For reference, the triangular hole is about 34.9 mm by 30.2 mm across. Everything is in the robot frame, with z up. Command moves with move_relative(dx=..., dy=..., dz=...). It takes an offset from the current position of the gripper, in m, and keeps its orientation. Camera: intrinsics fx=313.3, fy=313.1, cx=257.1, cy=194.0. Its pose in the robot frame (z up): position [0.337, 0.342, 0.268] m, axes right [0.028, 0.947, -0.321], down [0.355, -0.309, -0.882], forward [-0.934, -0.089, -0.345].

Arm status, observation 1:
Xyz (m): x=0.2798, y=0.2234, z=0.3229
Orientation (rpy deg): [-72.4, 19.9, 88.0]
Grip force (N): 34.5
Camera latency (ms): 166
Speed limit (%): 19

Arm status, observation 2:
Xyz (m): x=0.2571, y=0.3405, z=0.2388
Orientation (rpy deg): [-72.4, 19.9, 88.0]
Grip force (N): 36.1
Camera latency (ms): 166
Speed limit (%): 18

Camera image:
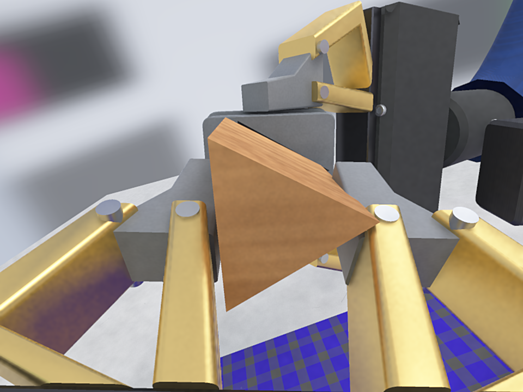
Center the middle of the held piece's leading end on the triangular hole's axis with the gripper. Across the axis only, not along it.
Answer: move_relative(dx=0.0003, dy=0.0023, dz=-0.0029)
